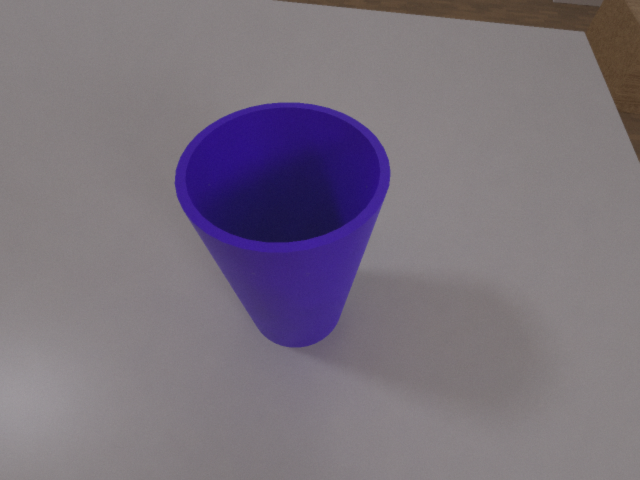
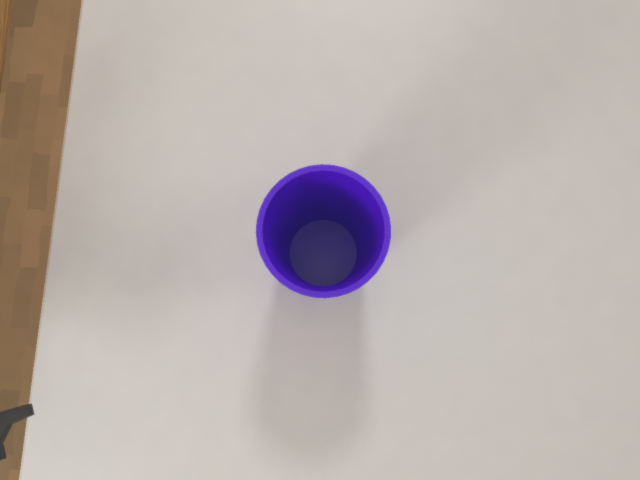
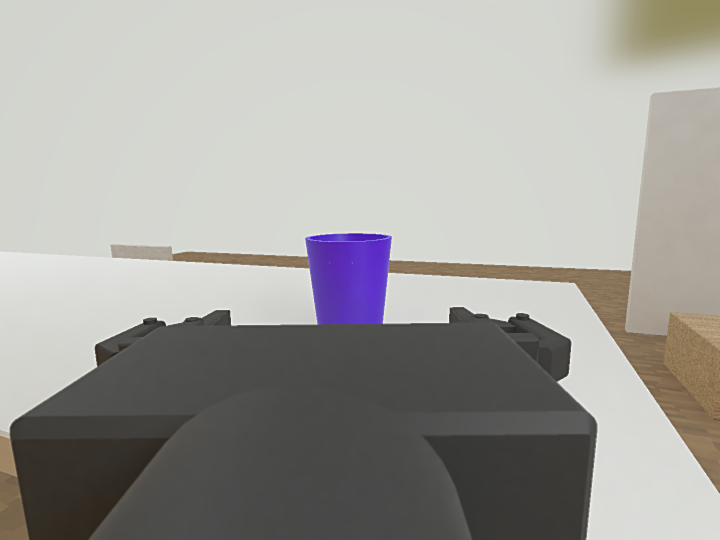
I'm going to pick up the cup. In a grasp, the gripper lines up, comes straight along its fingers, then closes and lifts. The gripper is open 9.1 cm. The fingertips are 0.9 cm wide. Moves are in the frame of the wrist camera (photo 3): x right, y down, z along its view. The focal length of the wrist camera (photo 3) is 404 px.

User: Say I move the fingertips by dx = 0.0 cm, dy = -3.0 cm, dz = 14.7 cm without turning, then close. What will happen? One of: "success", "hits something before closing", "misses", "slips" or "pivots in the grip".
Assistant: slips

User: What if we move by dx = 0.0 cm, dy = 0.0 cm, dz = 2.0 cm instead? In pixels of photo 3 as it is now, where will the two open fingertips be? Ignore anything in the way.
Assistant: [243, 315] and [438, 313]

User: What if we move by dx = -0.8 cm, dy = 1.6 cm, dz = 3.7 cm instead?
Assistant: [238, 343] and [416, 341]
